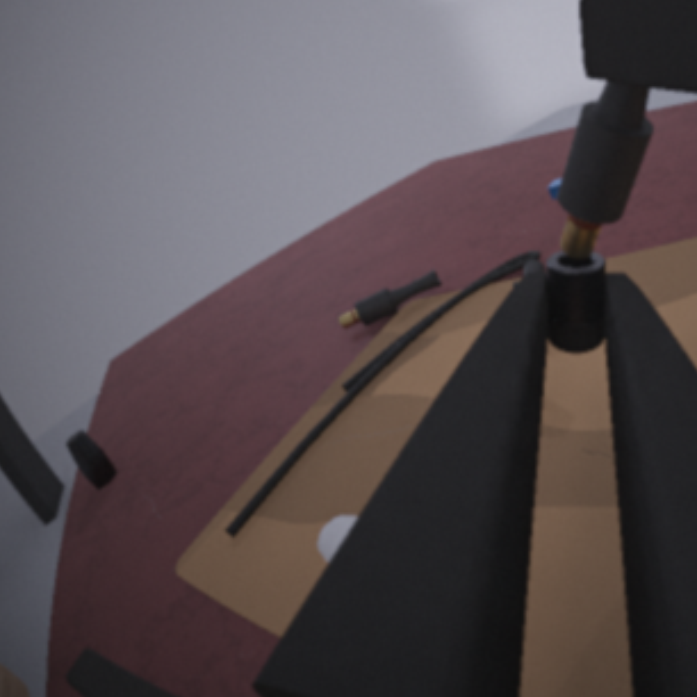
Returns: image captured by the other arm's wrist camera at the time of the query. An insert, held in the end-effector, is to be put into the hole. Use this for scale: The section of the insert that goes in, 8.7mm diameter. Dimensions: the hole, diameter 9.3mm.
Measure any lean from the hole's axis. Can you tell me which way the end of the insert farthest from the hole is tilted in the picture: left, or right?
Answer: Right
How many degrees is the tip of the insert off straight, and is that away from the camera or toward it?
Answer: 15°, away from the camera
